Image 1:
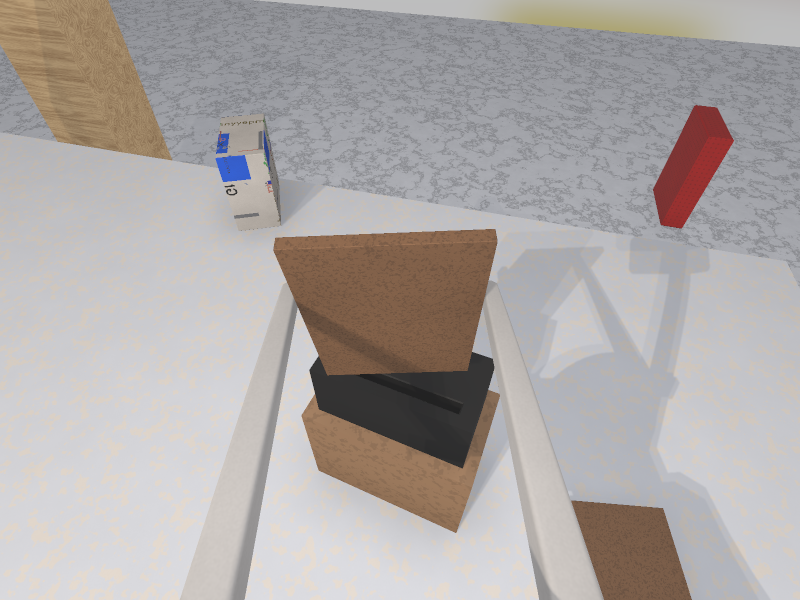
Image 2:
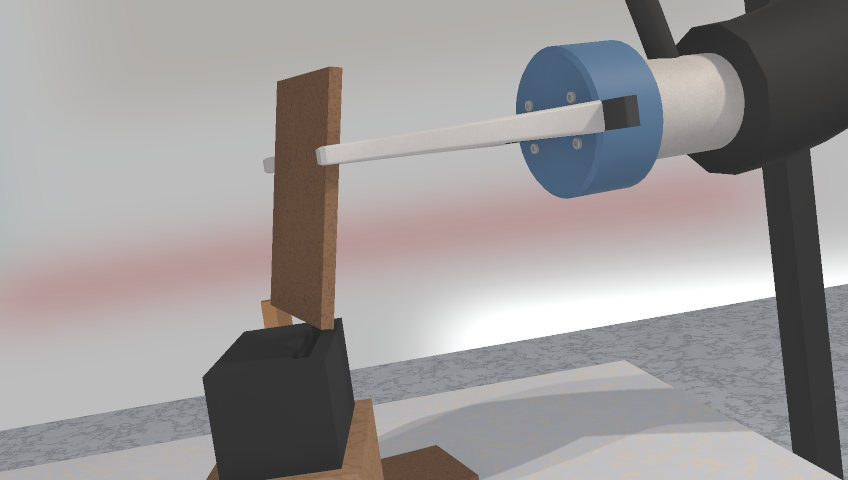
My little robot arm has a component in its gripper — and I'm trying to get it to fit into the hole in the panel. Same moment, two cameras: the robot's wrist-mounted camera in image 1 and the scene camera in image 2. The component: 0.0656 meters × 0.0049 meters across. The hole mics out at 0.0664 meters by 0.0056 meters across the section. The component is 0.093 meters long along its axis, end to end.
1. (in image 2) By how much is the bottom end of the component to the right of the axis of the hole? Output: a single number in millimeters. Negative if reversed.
-3
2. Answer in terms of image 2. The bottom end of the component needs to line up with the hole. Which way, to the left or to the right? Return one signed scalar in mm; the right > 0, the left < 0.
+3
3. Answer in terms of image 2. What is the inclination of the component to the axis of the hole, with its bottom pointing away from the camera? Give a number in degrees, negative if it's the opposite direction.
0
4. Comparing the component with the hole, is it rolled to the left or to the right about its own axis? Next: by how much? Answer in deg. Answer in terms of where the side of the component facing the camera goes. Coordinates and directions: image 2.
right, 24°
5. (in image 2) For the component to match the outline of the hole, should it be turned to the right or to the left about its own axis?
left
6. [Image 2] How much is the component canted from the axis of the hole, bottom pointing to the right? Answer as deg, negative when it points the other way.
-10
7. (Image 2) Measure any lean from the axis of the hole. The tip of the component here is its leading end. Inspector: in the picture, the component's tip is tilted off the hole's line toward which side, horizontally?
Left
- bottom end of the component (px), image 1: [397, 368]
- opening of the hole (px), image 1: [395, 383]
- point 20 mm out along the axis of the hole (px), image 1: [395, 359]
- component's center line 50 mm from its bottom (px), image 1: [391, 314]
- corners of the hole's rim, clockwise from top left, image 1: [337, 356], [462, 403], [458, 413], [331, 365]
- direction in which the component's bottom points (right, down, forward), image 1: [0.04, 0.55, 0.84]
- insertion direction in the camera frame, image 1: [0.00, 0.69, 0.73]
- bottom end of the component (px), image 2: [299, 316]
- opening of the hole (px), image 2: [309, 339]
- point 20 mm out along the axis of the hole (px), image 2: [302, 289]
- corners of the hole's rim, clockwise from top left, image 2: [311, 325], [324, 323], [307, 357], [292, 359]
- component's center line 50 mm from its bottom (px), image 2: [303, 188]
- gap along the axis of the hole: 10 mm
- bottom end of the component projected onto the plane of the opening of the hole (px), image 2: [303, 340]
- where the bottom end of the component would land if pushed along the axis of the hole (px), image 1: [396, 379]
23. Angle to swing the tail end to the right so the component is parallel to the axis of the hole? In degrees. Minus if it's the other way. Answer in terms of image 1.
+2
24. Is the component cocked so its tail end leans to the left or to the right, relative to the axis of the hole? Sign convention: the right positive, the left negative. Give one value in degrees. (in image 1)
-2
